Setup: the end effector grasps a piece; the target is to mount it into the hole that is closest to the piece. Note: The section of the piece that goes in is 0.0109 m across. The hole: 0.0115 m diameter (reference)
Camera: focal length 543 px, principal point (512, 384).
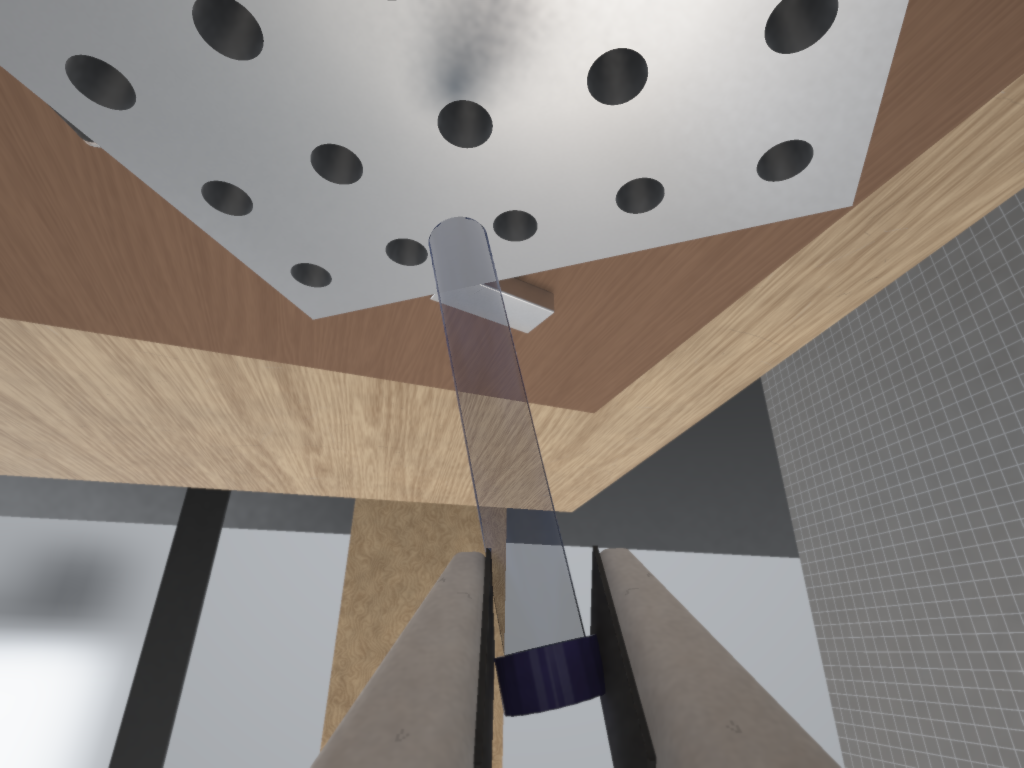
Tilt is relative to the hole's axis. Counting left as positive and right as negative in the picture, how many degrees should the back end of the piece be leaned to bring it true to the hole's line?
13°
